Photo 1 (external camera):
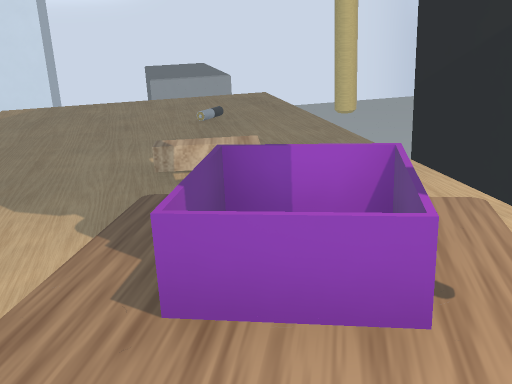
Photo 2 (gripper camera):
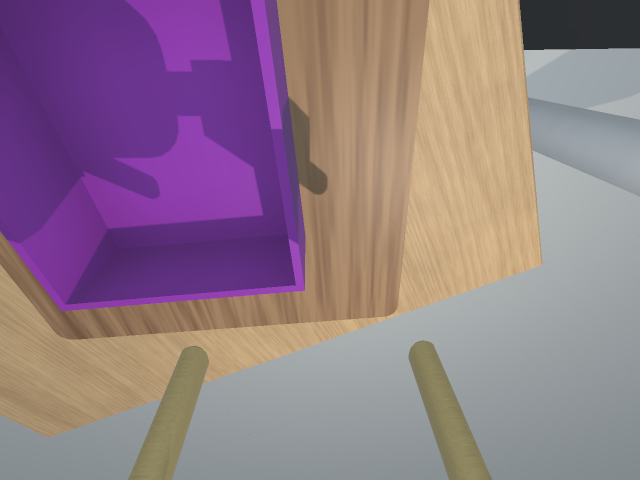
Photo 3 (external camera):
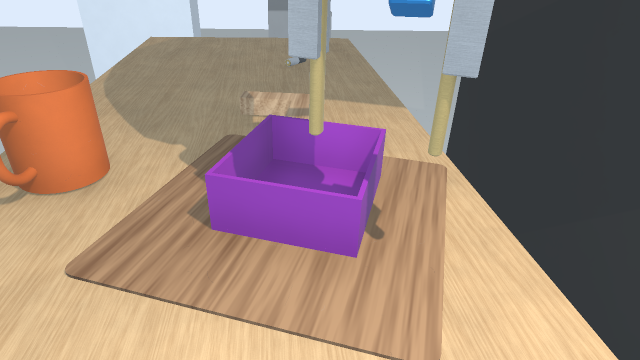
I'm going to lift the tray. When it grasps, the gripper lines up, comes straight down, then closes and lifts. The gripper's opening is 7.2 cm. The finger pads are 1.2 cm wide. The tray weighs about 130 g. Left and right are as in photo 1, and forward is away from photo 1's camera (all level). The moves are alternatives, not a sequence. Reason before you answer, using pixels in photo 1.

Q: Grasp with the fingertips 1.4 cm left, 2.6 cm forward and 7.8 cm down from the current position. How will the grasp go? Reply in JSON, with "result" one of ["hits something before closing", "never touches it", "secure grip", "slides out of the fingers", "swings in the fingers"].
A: Open fingertips: (317, 260) and (471, 269)
Their height above the table: 1.6 cm
Way in: clear.
The fingers overlap it by 3.6 cm from their tips.
Width at the pads: 0.4 cm
Once gripped, the pads press on it head-on.
Weight: about 130 g
Center of mass: (300, 228), 7.0 cm horizontally from the middle of where it's gripped
The pads can hold that.
Answer: {"result": "secure grip"}

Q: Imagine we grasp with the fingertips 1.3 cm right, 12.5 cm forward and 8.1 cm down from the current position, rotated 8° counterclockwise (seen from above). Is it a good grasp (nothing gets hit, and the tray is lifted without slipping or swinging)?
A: Open fingertips: (340, 202) and (451, 201)
Their height above the table: 1.3 cm
Way in: a finger hits the tray at (335, 143).
Answer: No.
